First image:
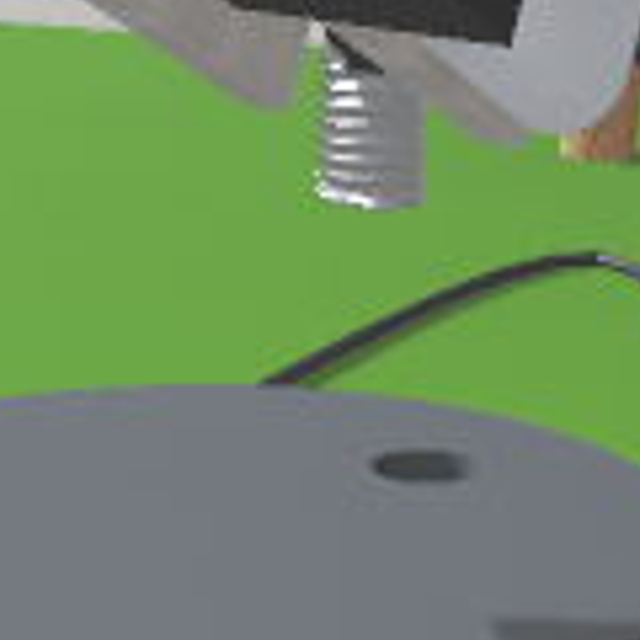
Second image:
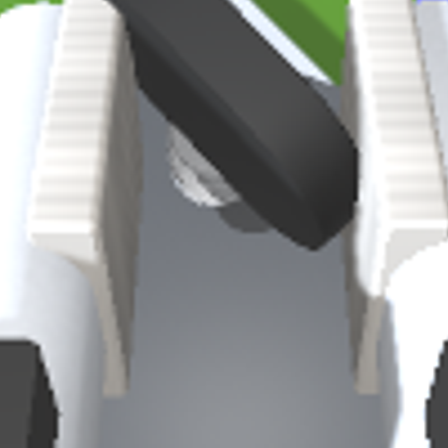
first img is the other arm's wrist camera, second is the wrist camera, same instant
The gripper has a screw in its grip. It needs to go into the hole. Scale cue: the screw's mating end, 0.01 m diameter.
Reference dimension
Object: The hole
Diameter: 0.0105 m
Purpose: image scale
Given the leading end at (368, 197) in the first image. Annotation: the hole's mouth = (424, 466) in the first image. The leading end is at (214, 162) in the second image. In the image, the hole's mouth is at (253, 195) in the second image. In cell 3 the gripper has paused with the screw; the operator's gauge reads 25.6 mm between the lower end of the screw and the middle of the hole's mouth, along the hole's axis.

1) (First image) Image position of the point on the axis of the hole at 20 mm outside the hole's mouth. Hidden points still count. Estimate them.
(423, 261)
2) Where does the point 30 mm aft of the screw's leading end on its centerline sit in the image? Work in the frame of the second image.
(225, 67)
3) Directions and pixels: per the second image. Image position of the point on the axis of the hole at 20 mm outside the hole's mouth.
(255, 155)
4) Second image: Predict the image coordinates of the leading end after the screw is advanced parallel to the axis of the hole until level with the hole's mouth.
(219, 212)
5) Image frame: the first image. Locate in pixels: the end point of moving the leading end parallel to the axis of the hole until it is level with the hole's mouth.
(372, 463)
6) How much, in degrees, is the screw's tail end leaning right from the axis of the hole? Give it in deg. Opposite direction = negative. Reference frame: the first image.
2.6
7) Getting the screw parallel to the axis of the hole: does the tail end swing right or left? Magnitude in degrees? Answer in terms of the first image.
left, 2.6°
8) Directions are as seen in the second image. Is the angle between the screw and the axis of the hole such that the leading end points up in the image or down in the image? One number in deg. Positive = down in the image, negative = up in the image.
0.0
